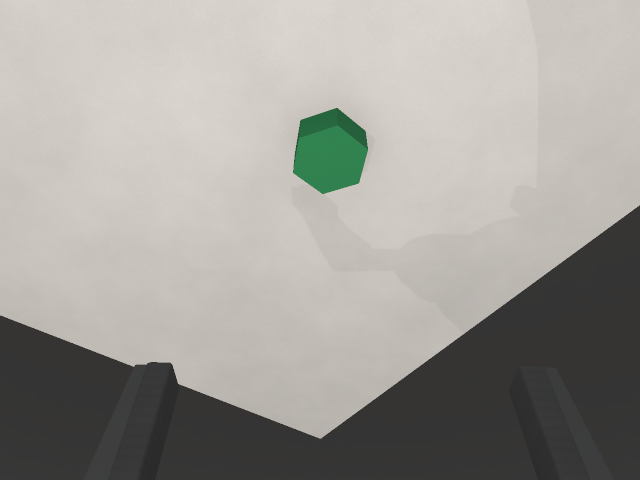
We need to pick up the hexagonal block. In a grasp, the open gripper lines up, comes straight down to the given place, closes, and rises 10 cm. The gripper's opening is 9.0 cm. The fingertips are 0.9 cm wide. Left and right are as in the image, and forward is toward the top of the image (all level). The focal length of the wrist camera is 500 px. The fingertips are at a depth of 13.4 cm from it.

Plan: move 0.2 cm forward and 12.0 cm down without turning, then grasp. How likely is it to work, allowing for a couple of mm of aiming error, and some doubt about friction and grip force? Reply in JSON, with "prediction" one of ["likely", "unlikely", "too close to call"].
{"prediction": "unlikely"}

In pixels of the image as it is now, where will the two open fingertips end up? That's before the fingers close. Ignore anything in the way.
(236, 150) and (435, 151)

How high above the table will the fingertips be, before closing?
2.2 cm
